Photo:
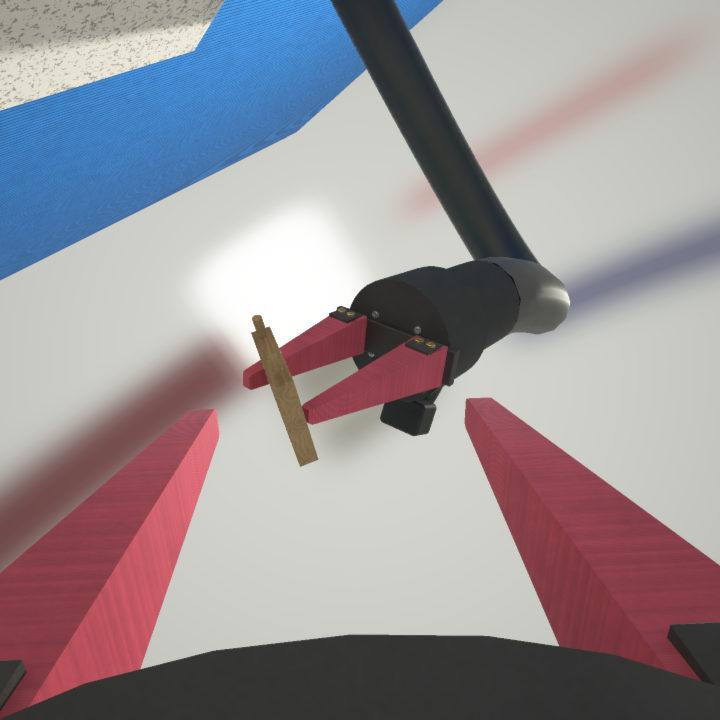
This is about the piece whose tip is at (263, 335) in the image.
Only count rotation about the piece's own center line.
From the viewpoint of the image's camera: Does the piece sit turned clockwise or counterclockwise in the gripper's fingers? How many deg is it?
Clockwise, 30 degrees
